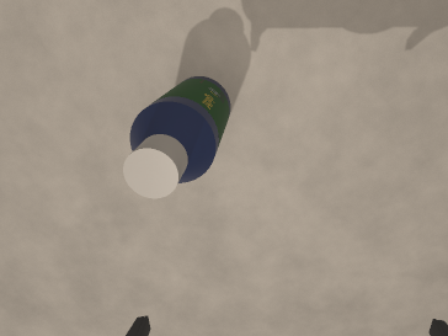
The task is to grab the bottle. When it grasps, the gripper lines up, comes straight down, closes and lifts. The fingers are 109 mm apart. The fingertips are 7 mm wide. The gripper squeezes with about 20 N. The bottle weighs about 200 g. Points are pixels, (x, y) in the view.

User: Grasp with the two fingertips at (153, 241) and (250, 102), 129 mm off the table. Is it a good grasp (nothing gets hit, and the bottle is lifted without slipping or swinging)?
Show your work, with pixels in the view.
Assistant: Way in: clear.
Between the pads: nothing. They close 5 mm to the side of it.
Answer: No
